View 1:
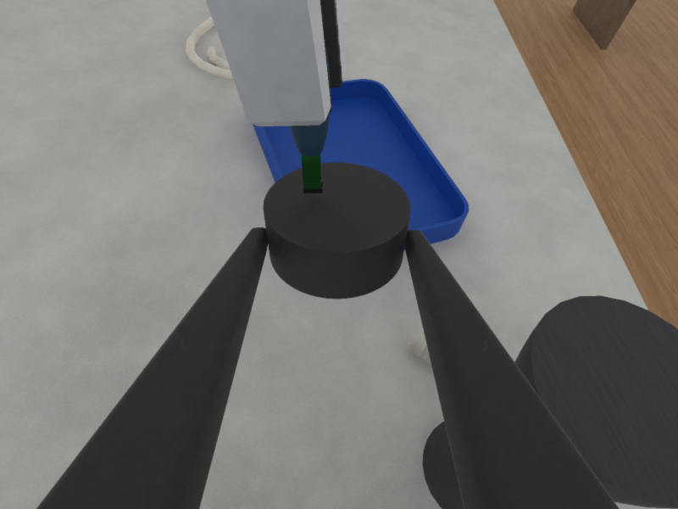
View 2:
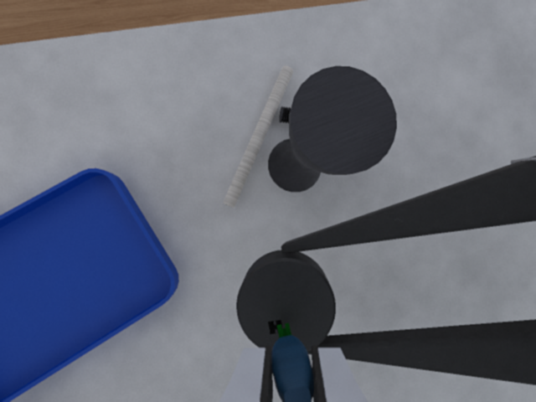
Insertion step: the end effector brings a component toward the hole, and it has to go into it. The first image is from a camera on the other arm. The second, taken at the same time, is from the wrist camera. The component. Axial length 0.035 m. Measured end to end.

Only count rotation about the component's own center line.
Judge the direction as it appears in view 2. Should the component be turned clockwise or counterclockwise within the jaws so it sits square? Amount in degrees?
10.4 deg clockwise
